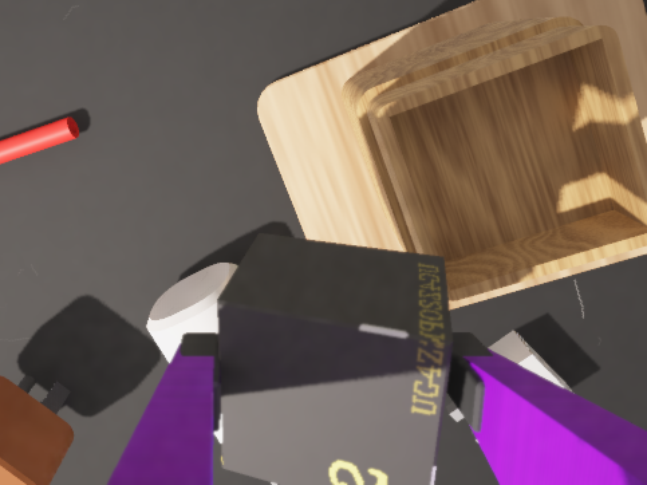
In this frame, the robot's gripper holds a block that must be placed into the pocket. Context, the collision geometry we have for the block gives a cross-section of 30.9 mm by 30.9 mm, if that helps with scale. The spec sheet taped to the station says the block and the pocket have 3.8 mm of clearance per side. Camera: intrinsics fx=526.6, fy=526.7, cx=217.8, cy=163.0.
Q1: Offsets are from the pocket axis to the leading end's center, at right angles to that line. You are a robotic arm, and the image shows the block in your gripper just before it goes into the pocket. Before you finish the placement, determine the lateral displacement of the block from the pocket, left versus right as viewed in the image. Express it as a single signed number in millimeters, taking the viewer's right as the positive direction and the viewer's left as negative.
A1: -33.6 mm
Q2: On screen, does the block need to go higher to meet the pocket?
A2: Yes
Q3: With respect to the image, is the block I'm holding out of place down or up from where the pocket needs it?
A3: down
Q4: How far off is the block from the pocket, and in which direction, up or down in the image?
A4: 24.5 mm down
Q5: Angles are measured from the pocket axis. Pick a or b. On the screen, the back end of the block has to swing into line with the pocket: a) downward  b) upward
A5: b
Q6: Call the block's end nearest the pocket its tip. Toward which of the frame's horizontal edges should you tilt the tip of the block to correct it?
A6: Toward the bottom edge
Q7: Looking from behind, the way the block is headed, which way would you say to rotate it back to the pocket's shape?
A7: Counterclockwise.
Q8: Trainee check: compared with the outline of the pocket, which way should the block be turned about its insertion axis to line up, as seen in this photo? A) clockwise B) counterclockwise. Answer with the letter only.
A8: B
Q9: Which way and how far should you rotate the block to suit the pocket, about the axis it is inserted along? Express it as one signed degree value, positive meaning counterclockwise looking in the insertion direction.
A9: +22°
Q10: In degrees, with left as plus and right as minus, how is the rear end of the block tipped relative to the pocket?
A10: +12°
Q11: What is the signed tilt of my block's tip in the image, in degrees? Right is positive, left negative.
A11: 12°
